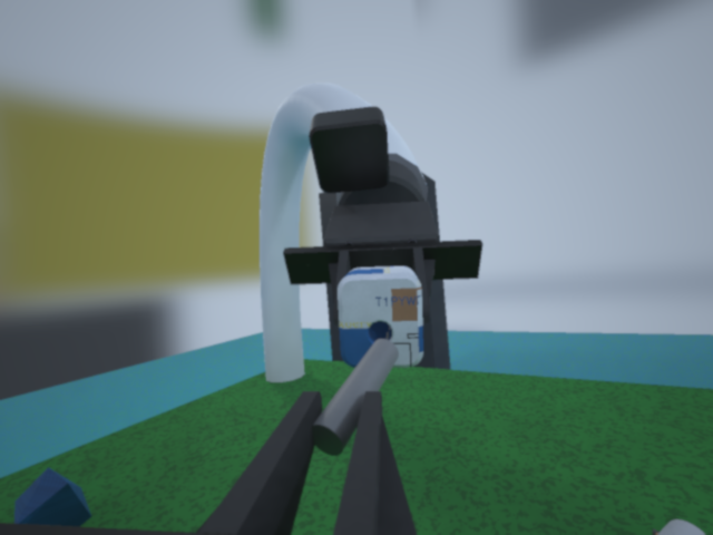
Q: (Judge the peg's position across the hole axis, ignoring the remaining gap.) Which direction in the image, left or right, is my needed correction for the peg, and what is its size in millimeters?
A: Left, 2.2 mm
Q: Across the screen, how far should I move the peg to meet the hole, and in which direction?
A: 2.2 mm to the left
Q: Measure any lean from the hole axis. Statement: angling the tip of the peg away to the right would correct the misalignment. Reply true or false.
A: false
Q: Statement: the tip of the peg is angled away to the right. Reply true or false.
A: true
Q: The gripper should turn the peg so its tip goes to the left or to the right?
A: So the tip goes to the left.
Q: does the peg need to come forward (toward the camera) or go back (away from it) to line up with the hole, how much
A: back, 4.0 mm
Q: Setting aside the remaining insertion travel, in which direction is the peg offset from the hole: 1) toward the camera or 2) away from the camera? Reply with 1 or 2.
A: 1
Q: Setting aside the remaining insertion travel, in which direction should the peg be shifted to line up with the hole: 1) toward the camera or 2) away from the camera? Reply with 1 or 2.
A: 2
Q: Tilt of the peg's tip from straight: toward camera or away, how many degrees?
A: Toward, 17°
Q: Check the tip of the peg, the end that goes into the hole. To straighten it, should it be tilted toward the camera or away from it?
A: Away from it
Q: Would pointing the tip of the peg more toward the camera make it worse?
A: Yes
